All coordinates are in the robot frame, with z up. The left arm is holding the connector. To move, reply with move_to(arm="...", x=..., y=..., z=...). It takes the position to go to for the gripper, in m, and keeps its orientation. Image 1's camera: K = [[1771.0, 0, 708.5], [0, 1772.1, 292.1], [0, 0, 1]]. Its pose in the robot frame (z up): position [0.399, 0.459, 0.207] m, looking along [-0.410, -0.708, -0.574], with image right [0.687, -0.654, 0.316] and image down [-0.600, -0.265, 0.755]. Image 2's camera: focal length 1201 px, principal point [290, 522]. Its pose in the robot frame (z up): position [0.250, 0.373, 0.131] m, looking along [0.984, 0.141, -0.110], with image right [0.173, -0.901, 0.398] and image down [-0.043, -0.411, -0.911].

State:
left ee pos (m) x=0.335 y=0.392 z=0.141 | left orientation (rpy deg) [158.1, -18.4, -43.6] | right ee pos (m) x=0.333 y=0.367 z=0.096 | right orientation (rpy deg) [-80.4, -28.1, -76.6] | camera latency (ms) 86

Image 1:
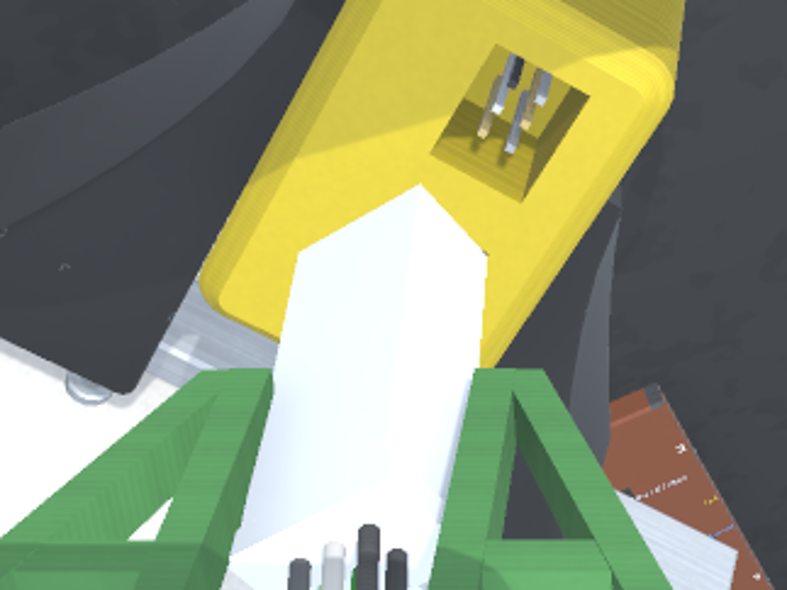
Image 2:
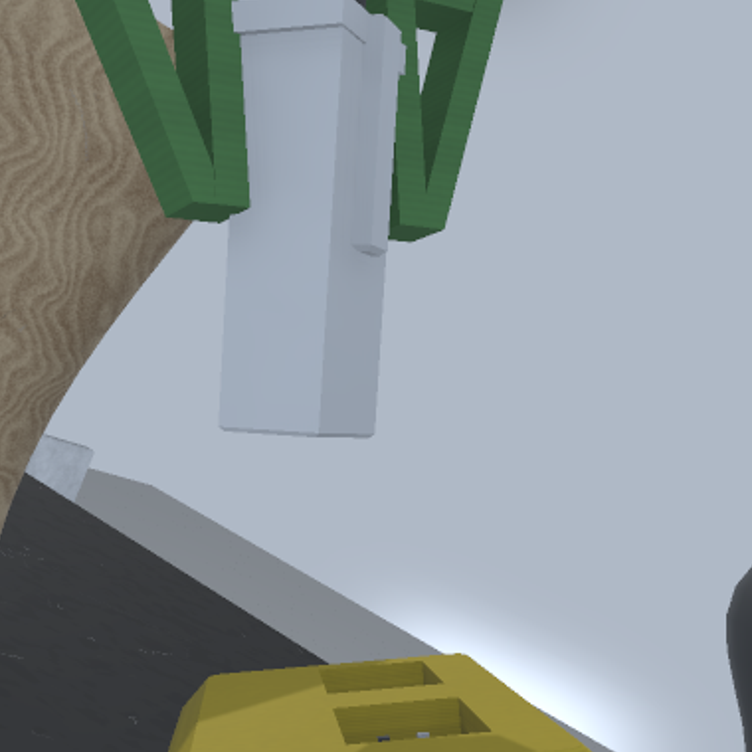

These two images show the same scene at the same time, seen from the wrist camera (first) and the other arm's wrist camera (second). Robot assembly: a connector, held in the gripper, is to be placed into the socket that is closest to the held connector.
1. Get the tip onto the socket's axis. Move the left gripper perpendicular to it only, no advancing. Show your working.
Now at x=0.335 y=0.392 z=0.141
Move by x=0.004 y=-0.003 z=0.002
x: 0.335 + 0.004 = 0.339
y: 0.392 - 0.003 = 0.389
z: 0.141 + 0.002 = 0.143
Answer: move_to(arm="left", x=0.339, y=0.389, z=0.143)
